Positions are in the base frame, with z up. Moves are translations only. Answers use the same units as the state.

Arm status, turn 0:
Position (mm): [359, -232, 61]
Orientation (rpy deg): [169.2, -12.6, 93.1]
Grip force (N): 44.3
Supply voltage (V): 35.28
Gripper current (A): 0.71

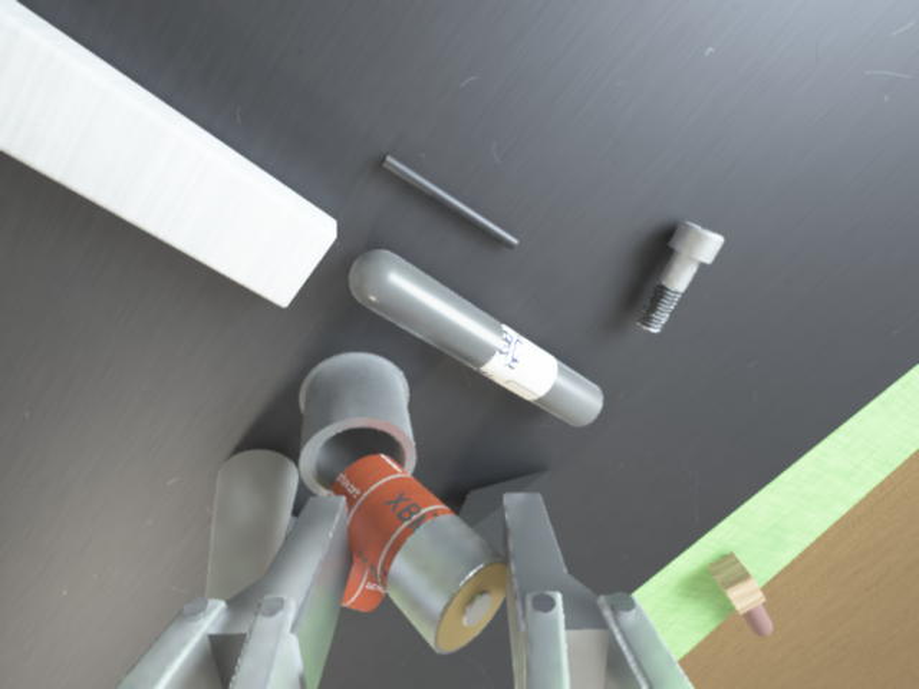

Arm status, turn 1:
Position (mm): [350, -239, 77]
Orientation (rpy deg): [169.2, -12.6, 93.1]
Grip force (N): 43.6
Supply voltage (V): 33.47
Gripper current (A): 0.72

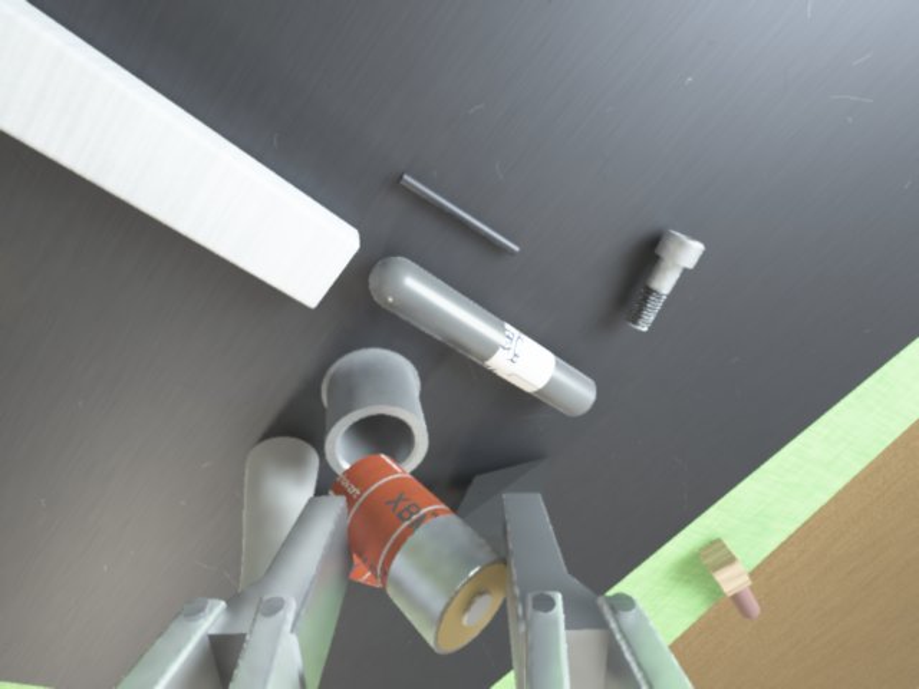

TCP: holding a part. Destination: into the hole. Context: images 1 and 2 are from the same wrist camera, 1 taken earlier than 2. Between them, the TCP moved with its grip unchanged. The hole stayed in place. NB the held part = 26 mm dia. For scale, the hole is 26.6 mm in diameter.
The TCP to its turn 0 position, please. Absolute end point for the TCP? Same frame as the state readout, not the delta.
[359, -232, 61]
